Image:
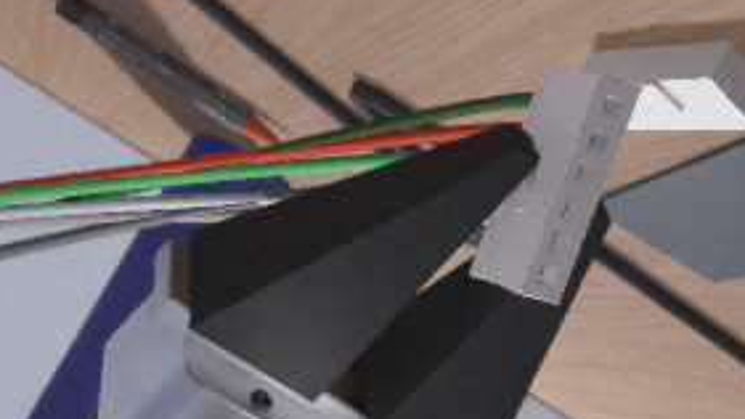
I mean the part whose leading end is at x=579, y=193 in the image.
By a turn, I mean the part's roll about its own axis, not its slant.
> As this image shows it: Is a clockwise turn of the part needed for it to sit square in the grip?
Yes
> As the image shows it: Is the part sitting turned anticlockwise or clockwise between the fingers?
Anticlockwise
